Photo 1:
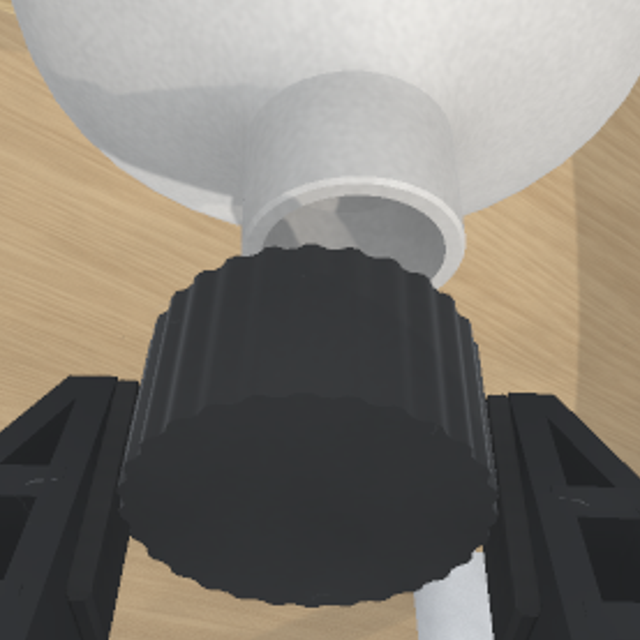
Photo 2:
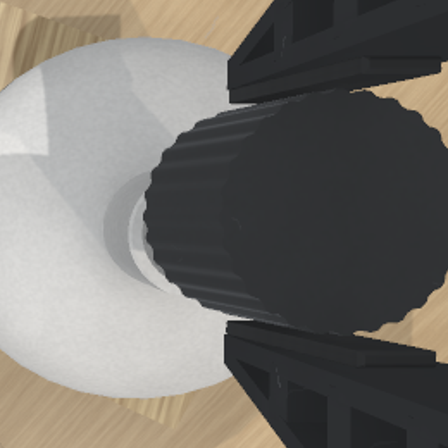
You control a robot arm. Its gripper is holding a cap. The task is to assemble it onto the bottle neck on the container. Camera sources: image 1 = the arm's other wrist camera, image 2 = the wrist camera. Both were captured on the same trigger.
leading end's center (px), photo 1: [314, 370]
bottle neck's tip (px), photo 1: [353, 256]
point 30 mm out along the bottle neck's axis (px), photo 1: [368, 622]
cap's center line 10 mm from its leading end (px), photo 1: [309, 478]
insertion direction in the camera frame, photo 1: [-0.02, -0.85, 0.53]
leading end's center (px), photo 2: [246, 212]
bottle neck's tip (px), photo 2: [203, 233]
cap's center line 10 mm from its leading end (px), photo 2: [317, 212]
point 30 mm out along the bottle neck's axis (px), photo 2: [350, 257]
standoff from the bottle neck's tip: 11 mm
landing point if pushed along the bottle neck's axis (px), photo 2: [204, 208]
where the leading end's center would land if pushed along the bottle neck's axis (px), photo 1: [313, 256]

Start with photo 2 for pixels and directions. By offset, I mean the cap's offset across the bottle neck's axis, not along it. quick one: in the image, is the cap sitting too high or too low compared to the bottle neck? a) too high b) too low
a

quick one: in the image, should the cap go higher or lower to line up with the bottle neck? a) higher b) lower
b

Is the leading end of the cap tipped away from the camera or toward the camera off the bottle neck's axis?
toward

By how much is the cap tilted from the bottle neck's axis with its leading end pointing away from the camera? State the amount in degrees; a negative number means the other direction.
-12

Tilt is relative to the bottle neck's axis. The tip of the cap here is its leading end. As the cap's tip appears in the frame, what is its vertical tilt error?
Tip tilted down
